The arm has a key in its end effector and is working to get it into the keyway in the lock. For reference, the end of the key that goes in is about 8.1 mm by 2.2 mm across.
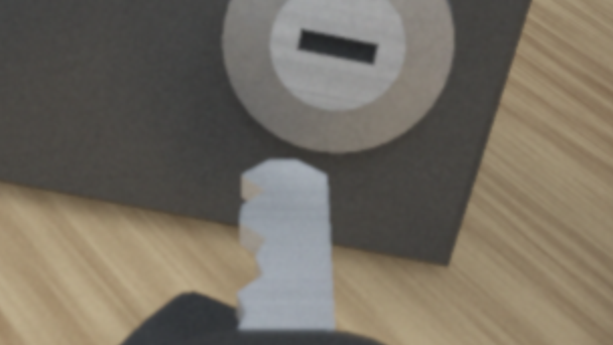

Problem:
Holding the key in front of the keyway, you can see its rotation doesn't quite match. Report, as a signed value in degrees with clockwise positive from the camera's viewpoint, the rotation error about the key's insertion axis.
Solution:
-11 degrees

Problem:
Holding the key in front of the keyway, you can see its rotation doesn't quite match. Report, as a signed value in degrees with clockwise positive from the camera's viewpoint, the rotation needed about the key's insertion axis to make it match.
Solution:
+11 degrees

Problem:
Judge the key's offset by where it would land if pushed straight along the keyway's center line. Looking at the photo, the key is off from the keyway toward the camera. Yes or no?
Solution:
No

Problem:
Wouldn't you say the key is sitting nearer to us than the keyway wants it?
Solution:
No

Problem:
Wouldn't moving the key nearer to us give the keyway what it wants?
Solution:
Yes

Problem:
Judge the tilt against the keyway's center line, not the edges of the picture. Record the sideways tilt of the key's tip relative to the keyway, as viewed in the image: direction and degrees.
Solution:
Left, 3°

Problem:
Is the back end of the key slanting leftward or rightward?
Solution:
It slants rightward.

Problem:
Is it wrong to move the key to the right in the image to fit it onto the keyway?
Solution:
No
